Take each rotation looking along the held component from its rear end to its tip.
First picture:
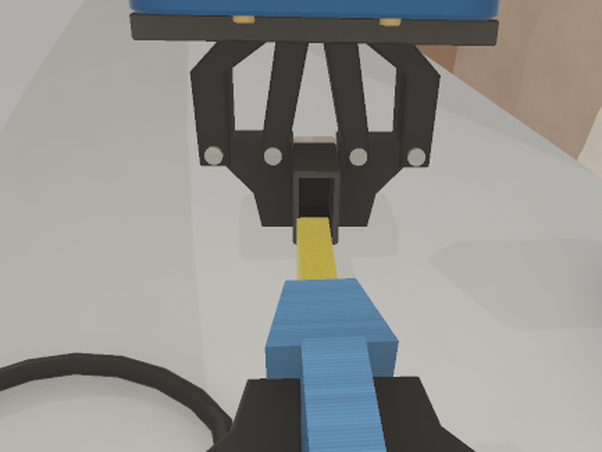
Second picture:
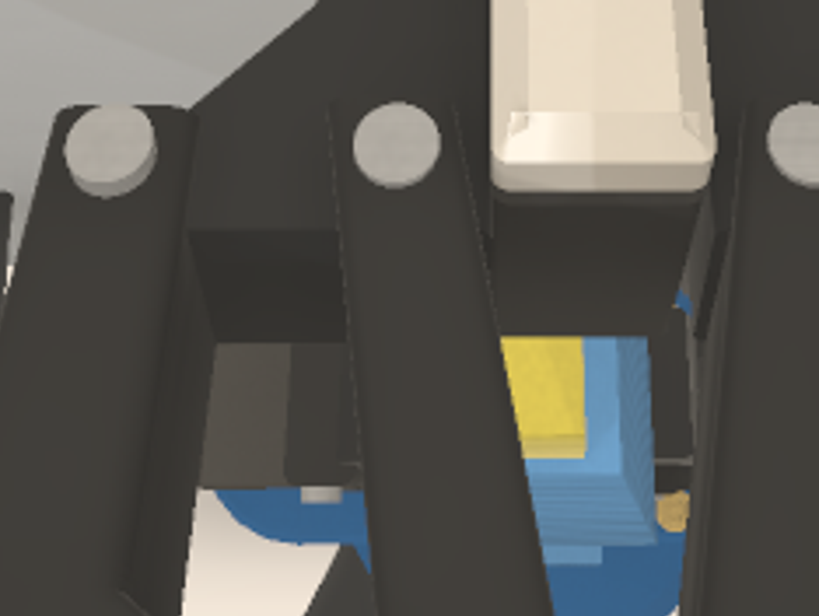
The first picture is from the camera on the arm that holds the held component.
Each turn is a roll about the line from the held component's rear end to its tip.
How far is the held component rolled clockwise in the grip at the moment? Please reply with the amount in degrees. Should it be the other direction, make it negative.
0
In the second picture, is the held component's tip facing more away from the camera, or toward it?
Toward
